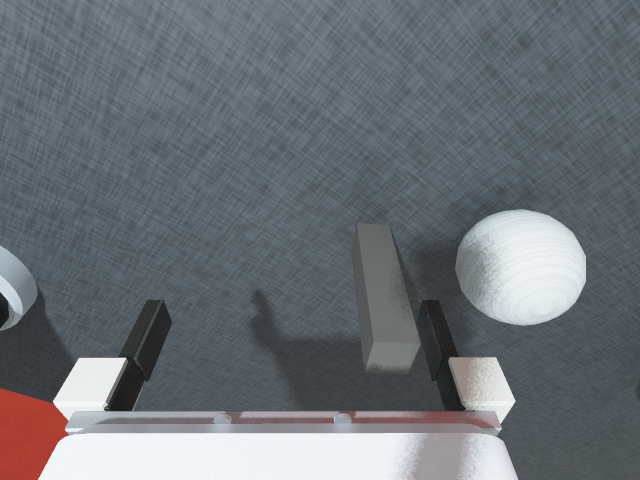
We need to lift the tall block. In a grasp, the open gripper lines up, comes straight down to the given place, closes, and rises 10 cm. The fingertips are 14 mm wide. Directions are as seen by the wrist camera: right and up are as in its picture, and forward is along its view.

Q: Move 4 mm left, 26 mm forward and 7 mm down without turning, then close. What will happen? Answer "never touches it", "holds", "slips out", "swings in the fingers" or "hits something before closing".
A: hits something before closing

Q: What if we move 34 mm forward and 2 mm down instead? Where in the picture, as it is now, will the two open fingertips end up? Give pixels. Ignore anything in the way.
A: (196, 302) and (400, 302)

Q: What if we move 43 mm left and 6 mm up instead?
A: (64, 297) and (315, 297)
